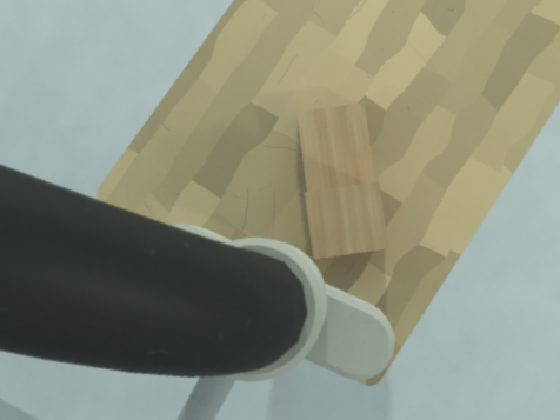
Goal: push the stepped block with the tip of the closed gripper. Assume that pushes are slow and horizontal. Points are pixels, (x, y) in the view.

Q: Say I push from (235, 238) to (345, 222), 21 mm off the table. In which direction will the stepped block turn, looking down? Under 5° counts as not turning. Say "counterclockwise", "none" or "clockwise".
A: counterclockwise
